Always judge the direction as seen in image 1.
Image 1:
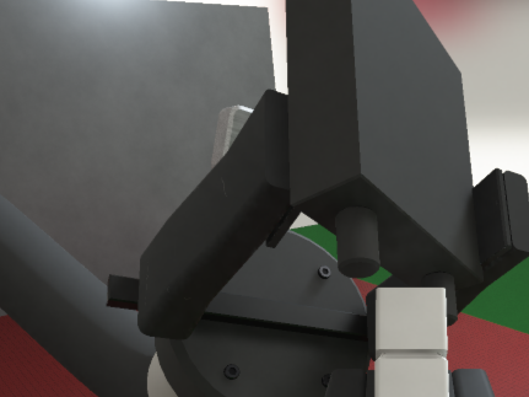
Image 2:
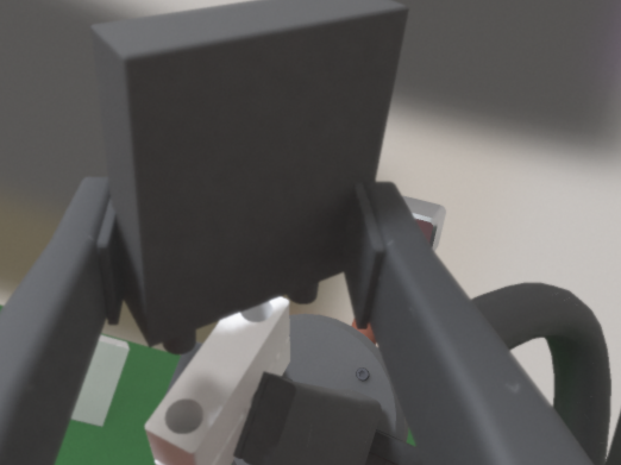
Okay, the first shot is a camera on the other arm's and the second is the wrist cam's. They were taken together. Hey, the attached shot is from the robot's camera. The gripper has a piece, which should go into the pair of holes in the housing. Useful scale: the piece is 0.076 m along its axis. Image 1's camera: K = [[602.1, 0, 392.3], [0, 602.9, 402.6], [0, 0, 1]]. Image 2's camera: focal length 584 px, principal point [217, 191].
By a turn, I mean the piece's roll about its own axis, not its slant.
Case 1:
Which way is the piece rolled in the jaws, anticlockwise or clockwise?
Clockwise

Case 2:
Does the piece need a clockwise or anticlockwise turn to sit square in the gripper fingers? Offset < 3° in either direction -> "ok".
Anticlockwise

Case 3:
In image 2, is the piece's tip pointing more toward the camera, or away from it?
Away
